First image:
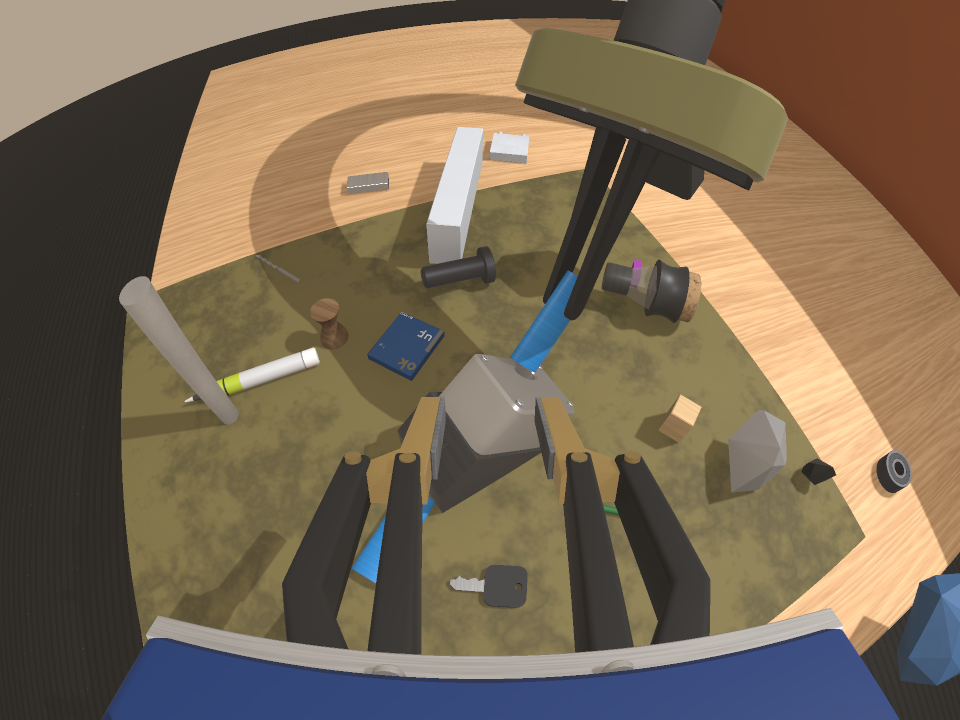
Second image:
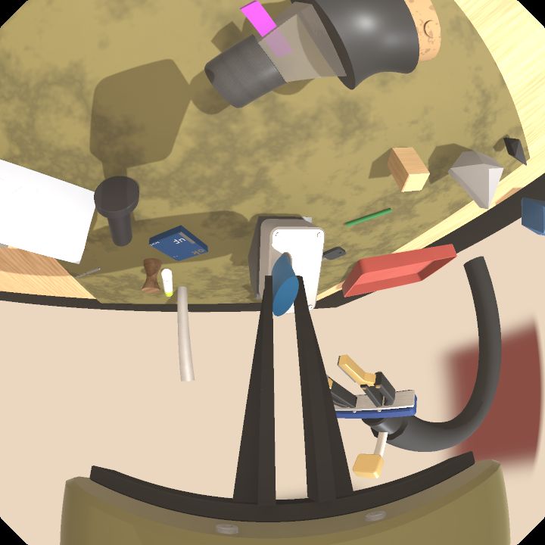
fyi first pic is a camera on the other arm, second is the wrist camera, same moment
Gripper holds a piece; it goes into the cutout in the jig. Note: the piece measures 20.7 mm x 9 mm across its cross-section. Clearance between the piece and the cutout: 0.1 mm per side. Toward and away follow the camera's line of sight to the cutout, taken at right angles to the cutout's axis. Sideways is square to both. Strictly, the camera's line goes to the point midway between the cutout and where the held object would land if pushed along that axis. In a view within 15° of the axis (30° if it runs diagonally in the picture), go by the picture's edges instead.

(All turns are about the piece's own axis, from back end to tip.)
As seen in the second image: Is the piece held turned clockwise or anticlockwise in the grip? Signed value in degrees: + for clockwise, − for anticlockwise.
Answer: 24
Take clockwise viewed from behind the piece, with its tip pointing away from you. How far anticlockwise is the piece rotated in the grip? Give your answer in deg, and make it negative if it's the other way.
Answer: -24
